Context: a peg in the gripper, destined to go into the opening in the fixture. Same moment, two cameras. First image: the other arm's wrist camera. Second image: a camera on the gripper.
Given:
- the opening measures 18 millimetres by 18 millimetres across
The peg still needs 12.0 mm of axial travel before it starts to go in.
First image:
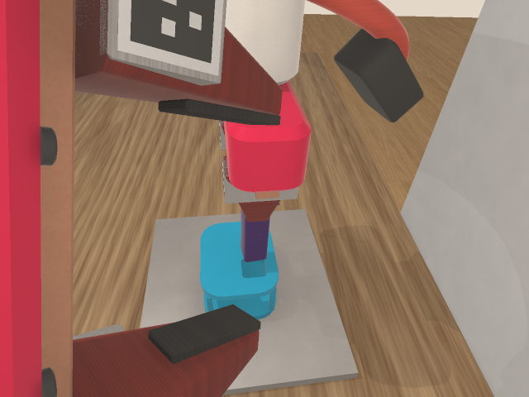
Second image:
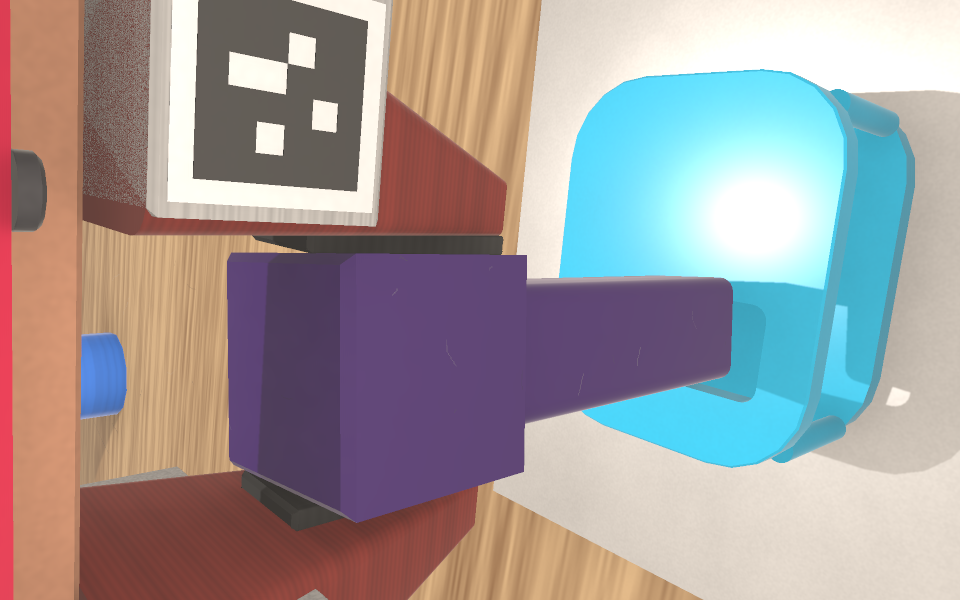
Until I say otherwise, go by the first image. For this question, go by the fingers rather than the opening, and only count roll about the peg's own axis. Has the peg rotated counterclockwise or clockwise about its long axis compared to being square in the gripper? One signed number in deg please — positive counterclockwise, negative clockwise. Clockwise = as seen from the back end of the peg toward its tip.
7
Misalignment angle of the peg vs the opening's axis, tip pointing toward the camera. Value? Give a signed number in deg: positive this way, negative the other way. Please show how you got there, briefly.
Tip at (253, 251)
20 mm back along its center line: (254, 233)
If it were straight, that would be at (253, 233)
The difference has a component of 0.1 px away from the camera
At about 1.05 px/mm, that's 0.1 / 1.05 = 0.1 mm
Its back end leans asin(0.1 / 20) = 0° that way
So: 0
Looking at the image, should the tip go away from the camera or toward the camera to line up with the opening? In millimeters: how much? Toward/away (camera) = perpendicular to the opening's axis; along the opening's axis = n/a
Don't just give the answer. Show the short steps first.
The first image: tip at (253, 251), opening at (253, 267)
The second image: tip at (685, 325), opening at (714, 346)
Let g be the gap along the axis, d the offset away from the first image's camera, and s the offset to the right in the first image
s ≈ -0.2 mm
In the first image it looks 11.2 mm out along the axis: 0.61 g + 0.79 d = 11.2
In the second image it looks 4.0 mm out along the axis: 0.49 g - 0.41 d - 0.77 s = 4.0
Solving: g = 12.0 mm, d = 4.9 mm
So: 4.9 mm toward
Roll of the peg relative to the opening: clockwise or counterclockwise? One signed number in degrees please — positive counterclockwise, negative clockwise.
7
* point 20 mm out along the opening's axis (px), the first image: (253, 249)
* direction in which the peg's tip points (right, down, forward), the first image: [-0.05, 0.76, 0.65]
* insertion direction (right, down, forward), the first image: [-0.03, 0.76, 0.65]
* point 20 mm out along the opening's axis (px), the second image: (654, 356)
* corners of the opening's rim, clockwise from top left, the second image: (678, 290), (768, 307), (753, 406), (666, 381)
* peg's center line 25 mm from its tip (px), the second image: (599, 335)
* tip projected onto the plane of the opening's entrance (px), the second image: (720, 321)
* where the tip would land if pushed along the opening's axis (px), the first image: (253, 262)
